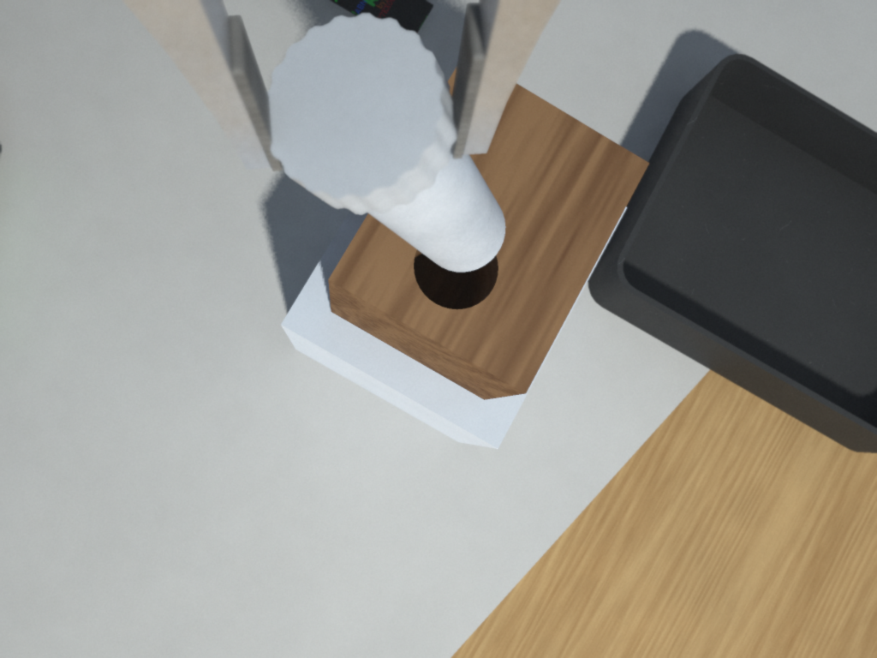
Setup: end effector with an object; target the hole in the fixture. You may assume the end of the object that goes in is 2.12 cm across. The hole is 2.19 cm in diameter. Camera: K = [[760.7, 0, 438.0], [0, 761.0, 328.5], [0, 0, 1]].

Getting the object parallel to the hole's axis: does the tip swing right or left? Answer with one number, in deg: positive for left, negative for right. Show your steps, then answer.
Tip at (463, 230)
50 mm back along its center line: (412, 173)
If it were straight, that would be at (507, 162)
The difference has a component of 92.1 px left
At about 5.42 px/mm, that's 92.1 / 5.42 = 17.0 mm
Its back end leans asin(17.0 / 50) = 20° that way, so its tip points right
Final answer: 20
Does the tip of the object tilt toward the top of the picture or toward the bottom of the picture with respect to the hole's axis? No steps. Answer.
up
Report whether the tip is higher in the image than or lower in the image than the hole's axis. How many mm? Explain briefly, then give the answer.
Tip at (463, 230), hole at (456, 267)
Gap along the axis ≈ 7.3 mm
Pushed straight in, it lands at (458, 237)
Its miss has a component of 29.9 px toward the top of the picture
Scale that way ≈ 3.84 px/mm
Offset = 29.9 / 3.84 = 7.8 mm
Final answer: higher, 7.8 mm
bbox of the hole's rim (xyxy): [414, 225, 498, 309]
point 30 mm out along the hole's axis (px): (477, 239)
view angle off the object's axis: 16°
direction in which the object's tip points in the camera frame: [0.22, 0.08, 0.97]
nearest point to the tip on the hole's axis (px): (460, 261)
